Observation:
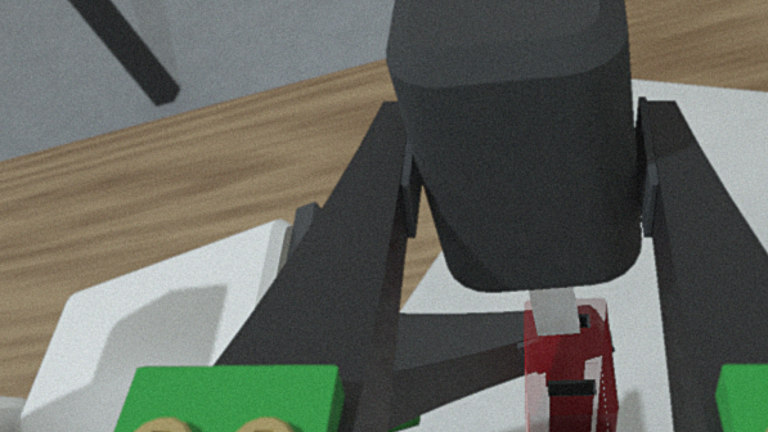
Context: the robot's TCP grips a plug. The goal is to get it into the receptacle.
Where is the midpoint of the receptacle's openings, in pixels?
x=569, y=353

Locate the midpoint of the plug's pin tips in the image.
x=557, y=296

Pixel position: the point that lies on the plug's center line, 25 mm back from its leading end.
x=538, y=187

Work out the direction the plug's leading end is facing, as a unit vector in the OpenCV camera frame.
[0.12, 0.73, 0.67]

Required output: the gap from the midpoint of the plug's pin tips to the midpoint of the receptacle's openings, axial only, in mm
12.9 mm

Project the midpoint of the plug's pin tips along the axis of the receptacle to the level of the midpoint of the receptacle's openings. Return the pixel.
x=556, y=345

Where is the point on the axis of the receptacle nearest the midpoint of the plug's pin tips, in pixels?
x=571, y=304

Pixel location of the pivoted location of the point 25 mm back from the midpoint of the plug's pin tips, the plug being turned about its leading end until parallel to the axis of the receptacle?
x=561, y=183

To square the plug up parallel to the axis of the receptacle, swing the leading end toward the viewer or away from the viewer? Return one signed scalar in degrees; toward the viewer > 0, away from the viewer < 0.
2

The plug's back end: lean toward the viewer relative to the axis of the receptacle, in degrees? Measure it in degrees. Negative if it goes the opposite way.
2

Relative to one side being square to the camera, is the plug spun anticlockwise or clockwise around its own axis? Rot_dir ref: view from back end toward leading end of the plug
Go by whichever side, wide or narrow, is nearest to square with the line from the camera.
Clockwise

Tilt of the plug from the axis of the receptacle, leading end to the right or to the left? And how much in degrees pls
Right, 7°

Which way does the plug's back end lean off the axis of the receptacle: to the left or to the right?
Left

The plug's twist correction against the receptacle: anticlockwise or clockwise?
The twist correction is anticlockwise.

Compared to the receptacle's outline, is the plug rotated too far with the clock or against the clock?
with

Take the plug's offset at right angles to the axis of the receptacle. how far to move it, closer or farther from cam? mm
closer, 1.4 mm

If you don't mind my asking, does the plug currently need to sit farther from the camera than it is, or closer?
closer
